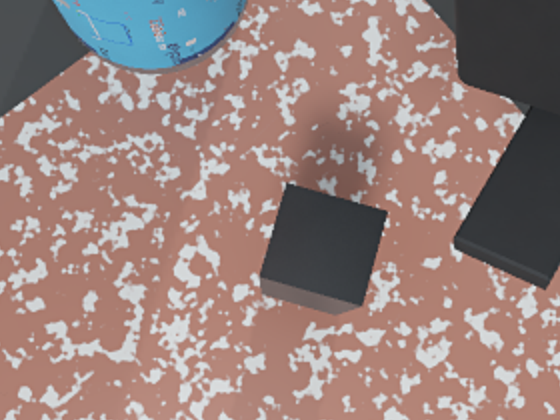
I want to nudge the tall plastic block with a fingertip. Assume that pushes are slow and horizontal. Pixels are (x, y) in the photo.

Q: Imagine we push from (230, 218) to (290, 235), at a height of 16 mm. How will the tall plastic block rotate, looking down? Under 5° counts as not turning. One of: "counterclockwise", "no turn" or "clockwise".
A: clockwise

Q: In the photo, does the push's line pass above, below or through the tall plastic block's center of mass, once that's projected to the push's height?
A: Above it

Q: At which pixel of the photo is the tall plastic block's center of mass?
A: (314, 259)

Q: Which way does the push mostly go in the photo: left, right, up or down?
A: right
